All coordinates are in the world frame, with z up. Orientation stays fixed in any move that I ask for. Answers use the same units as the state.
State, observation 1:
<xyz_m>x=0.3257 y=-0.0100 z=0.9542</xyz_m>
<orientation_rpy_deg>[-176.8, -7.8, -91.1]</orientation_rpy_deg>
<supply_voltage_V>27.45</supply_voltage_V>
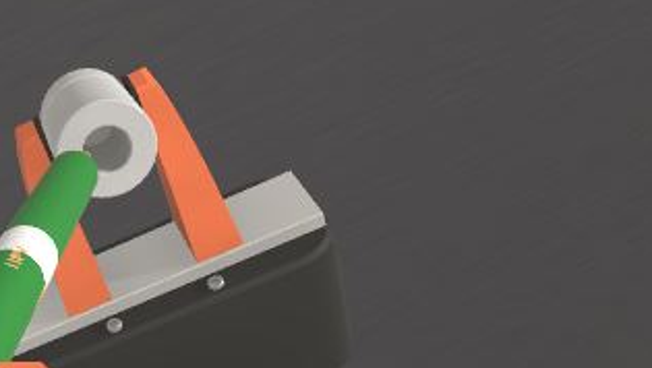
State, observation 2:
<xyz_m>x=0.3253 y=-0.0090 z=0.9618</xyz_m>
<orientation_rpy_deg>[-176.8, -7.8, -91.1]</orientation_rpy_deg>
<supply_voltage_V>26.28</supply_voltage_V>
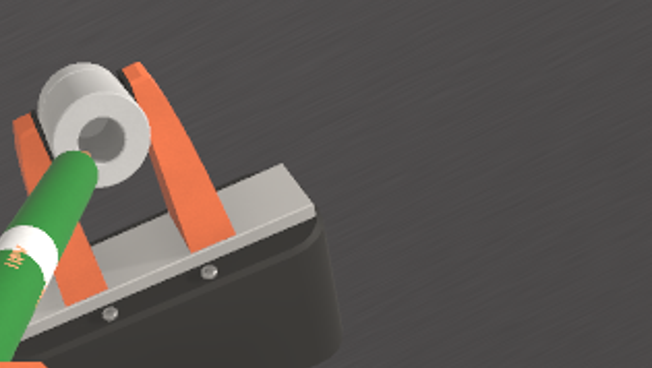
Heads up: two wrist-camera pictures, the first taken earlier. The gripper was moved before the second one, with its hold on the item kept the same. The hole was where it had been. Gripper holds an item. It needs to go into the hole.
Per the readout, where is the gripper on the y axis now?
-0.0090 m
